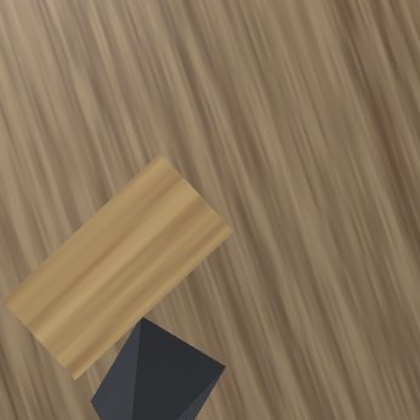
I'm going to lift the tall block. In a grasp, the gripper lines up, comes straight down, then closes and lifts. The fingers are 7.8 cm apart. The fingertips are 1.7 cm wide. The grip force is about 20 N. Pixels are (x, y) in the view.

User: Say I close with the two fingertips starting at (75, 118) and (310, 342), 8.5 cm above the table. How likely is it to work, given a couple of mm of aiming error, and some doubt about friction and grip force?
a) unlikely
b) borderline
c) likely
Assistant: c
